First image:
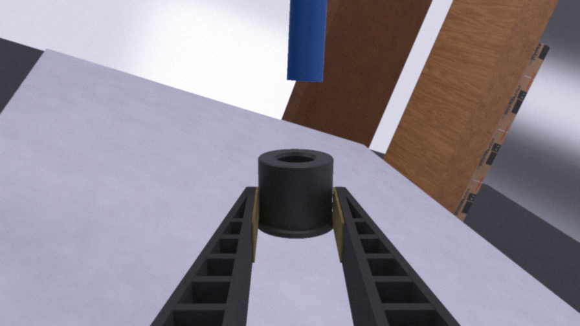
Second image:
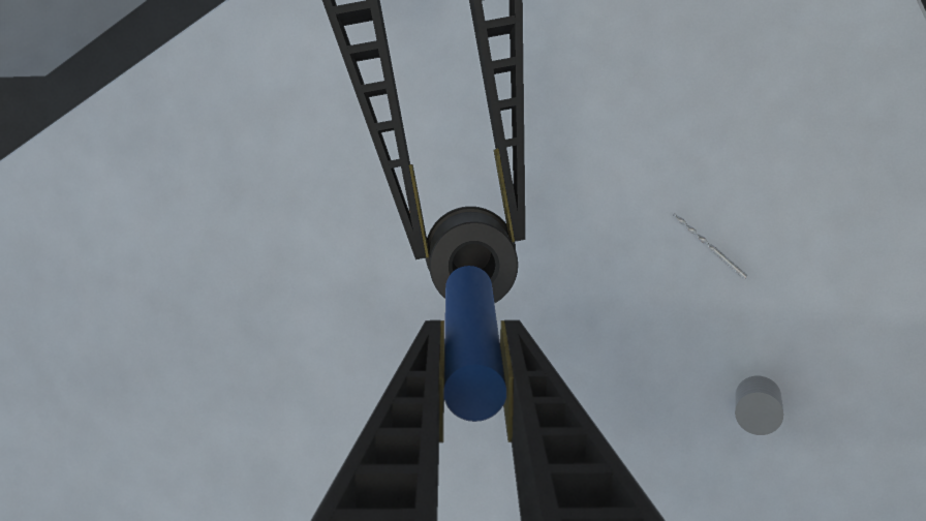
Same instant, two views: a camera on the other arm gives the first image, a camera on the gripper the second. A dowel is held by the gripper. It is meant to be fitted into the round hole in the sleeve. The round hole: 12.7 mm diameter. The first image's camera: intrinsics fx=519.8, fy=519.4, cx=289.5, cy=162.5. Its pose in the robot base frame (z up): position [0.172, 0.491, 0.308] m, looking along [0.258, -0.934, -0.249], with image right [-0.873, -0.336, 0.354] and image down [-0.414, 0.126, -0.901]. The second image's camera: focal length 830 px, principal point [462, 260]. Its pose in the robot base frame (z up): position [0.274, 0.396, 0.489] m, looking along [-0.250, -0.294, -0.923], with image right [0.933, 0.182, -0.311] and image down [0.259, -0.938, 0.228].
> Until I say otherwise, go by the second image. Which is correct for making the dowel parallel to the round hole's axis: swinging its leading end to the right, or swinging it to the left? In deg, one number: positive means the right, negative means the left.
-1
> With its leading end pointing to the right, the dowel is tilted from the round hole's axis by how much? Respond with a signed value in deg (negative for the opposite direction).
+1
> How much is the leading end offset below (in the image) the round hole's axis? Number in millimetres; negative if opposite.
0
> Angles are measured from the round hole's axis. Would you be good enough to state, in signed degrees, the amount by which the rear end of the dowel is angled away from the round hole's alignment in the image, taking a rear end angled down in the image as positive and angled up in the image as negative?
+6°
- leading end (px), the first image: [304, 81]
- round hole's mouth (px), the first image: [295, 157]
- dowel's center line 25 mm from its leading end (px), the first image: [308, 2]
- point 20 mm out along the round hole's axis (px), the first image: [296, 98]
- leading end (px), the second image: [468, 287]
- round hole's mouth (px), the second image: [473, 266]
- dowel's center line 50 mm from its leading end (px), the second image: [473, 370]
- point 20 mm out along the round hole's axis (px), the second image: [477, 281]
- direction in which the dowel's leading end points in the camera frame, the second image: [-0.01, -0.30, 0.95]
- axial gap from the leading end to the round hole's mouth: 26 mm
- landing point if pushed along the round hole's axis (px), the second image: [464, 267]
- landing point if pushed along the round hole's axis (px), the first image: [303, 157]
